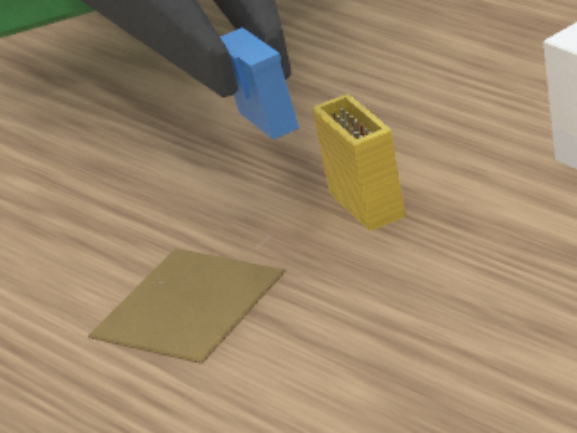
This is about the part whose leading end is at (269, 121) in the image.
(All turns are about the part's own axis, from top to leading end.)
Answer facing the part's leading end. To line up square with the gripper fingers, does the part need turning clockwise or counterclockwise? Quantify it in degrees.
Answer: Counterclockwise, 8.4°
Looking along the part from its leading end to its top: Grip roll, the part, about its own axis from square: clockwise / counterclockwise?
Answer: Clockwise
